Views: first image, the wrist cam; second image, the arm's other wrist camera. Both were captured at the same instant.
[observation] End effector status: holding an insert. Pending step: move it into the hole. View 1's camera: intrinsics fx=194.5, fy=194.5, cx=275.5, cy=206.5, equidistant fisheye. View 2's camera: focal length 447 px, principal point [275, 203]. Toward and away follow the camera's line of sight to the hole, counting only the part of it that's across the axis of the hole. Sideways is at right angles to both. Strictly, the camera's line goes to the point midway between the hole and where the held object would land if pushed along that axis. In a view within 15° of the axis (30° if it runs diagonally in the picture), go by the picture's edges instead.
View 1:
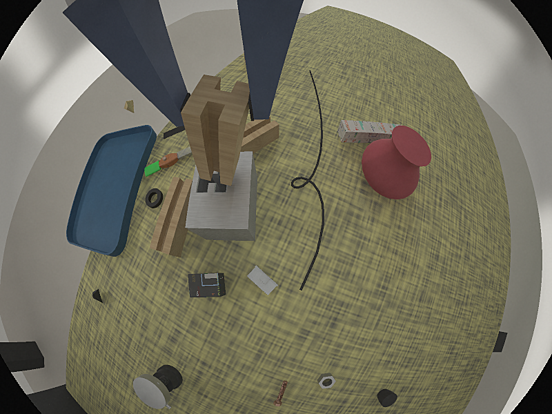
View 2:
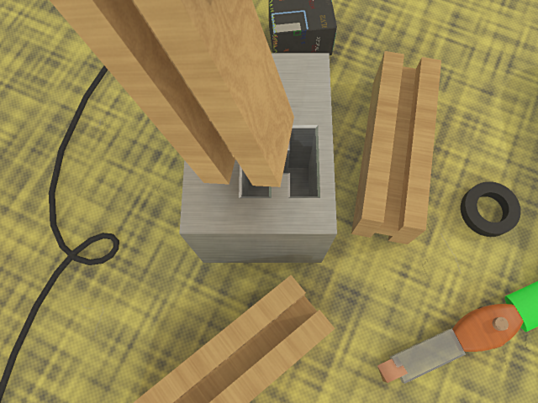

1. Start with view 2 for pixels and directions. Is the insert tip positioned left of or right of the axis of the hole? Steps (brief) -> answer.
Bottom at [249, 149], hole at [279, 160]
Gap along the axis ≈ 16.2 mm
Pushed straight in, it lands at [251, 165]
Its miss has a component of 28.3 px left
Scale that way ≈ 2.34 px/mm
Offset = 28.3 / 2.34 = 12.1 mm
Answer: left
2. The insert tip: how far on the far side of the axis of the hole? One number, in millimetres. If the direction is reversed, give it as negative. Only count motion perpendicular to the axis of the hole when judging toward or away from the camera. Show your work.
View 2: bottom at [249, 149], hole at [279, 160]
View 1: bottom at [220, 167], hole at [212, 177]
Let g be the gap along the axis, d the offset away from view 2's camera, and s the offset to the right in view 2
s ≈ -12.1 mm
In view 2 it looks 4.0 mm out along the axis: 0.4 g + 0.91 d + 0.07 s = 4.0
In view 1 it looks 4.9 mm out along the axis: 0.55 g - 0.71 d + 0.44 s = 4.9
Solving: g = 16.2 mm, d = -1.8 mm
Answer: -1.8
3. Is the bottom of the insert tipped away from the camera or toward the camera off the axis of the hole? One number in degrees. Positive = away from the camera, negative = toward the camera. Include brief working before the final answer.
Bottom at [249, 149]
50 mm back along its center line: [198, 60]
If it were straight, that would be at [239, 75]
The difference has a component of 21.0 px away from the camera
At about 2.94 px/mm, that's 21.0 / 2.94 = 7.1 mm
Its top leans asin(7.1 / 50) = 8° that way, so its bottom points toward the camera
Answer: -8
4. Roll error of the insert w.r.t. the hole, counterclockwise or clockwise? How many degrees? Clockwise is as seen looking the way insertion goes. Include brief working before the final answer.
Across its bottom, its midline runs from [213, 148] to [287, 150]
Matched to the hole, that would run from [212, 154] to [288, 144]
So it's rolled about 10° clockwise
Answer: clockwise, 10°
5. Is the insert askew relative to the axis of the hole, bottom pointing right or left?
right
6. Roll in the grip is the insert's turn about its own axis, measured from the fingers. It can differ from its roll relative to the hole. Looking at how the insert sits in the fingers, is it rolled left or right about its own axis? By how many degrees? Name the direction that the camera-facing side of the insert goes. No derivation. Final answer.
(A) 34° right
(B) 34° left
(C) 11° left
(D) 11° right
C
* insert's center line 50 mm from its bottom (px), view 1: [219, 141]
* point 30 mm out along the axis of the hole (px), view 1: [203, 162]
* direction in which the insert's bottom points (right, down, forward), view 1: [-0.25, 0.20, 0.95]
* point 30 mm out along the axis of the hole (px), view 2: [280, 127]
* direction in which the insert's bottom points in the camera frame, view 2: [0.25, 0.42, 0.87]
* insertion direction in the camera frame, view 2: [0.00, 0.31, 0.95]
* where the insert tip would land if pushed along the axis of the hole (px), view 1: [223, 175]
